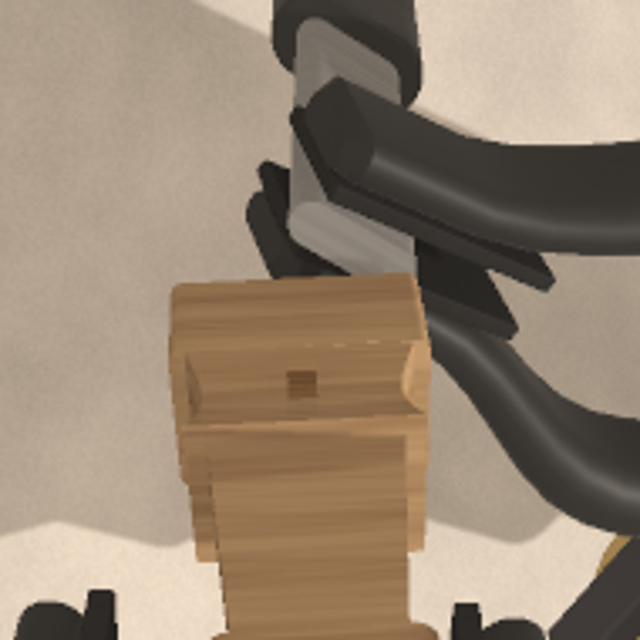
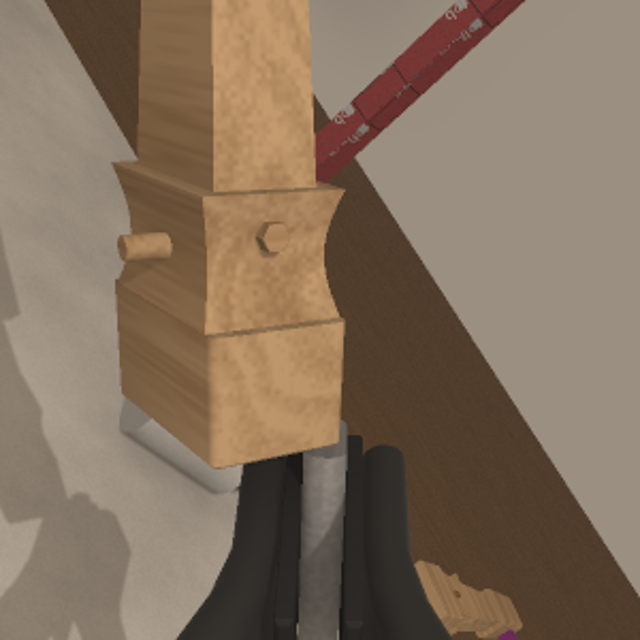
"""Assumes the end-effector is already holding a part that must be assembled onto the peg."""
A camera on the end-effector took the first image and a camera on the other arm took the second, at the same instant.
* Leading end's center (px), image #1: [297, 344]
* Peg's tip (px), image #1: [352, 248]
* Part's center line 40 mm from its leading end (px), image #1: [315, 593]
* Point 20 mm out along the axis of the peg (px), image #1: [355, 348]
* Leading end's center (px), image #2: [225, 417]
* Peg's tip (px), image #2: [325, 436]
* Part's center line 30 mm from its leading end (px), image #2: [223, 126]
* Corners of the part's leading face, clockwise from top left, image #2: [118, 393], [235, 375], [343, 444], [213, 471]
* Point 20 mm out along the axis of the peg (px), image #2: [332, 252]
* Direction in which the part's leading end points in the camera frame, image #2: [-0.05, 0.89, 0.44]
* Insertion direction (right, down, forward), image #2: [-0.05, 0.92, 0.39]
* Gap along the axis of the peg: 1.7 mm
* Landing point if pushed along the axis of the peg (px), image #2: [225, 432]
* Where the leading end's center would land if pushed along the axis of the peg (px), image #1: [297, 335]
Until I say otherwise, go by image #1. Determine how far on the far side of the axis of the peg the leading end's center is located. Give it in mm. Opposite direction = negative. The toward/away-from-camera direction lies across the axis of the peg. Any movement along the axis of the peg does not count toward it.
9.5
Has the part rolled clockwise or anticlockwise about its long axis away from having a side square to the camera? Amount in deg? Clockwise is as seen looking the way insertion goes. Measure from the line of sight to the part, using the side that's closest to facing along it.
Clockwise, 1°
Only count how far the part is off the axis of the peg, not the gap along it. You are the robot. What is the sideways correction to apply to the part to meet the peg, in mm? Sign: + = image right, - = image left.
+5.5 mm
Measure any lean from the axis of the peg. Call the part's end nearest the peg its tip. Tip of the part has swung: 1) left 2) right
1
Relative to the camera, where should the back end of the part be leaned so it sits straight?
Toward the camera
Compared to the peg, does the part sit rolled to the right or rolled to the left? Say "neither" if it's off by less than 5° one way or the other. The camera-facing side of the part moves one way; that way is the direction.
Left
